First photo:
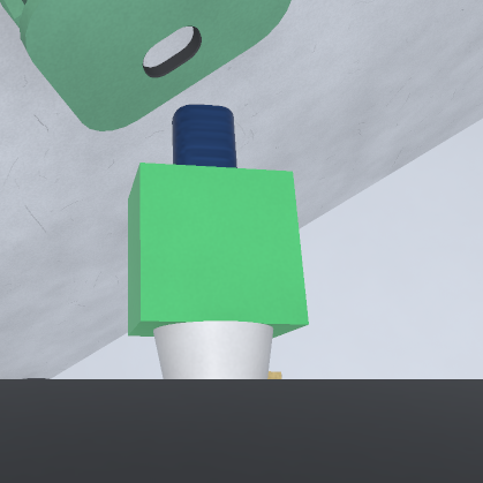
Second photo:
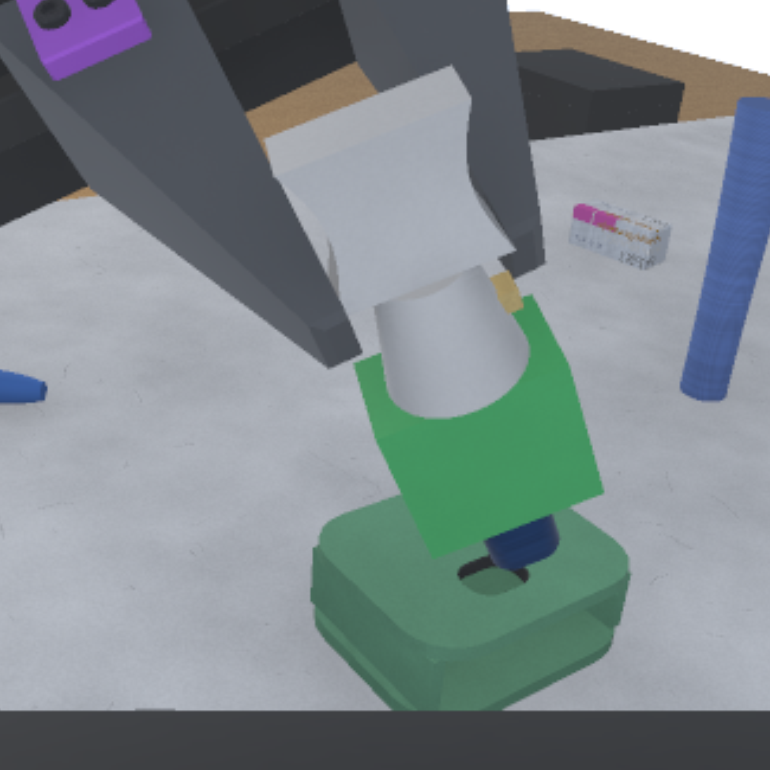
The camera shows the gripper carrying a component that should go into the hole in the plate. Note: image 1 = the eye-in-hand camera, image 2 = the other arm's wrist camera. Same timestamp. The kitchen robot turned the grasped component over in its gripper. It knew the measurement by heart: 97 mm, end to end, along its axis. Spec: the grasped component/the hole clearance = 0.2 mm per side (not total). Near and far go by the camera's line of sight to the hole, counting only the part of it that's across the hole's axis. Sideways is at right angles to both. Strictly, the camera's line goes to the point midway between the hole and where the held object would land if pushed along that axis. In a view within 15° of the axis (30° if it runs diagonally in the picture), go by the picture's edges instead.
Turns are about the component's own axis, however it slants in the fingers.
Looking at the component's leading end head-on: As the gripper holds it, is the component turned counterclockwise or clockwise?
counterclockwise
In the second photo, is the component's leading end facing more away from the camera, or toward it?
away
